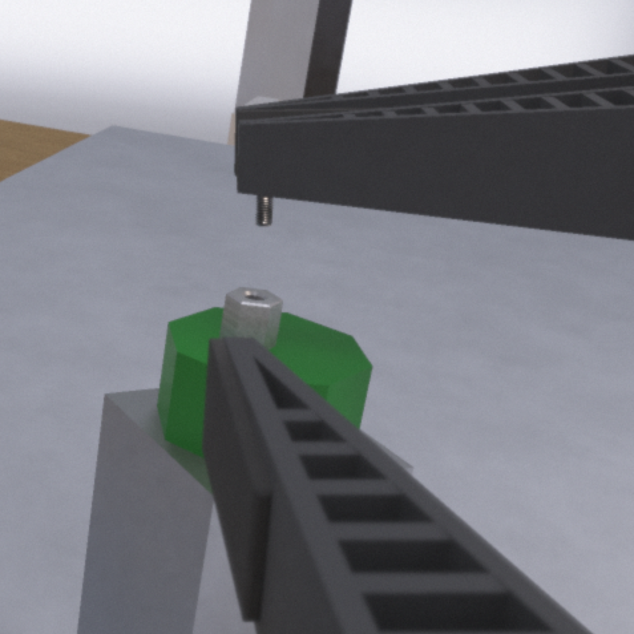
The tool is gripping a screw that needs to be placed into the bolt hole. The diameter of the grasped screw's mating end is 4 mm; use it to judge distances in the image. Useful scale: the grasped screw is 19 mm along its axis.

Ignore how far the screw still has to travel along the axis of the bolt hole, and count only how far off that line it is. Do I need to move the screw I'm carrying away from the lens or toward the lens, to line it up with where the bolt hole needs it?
I need to move it toward the lens.

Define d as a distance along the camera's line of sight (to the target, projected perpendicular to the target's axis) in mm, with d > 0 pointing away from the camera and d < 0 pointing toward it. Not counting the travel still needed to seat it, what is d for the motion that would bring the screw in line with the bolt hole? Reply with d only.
-3

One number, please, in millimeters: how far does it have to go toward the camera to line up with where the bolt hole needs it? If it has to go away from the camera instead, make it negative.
+3 mm

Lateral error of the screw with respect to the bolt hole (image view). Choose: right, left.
Left

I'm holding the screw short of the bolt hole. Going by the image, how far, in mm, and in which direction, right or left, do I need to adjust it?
1 mm, right

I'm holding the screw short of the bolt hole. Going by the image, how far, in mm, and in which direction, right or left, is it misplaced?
1 mm, left

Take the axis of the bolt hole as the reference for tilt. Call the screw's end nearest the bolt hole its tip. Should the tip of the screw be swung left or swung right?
It should be swung left.
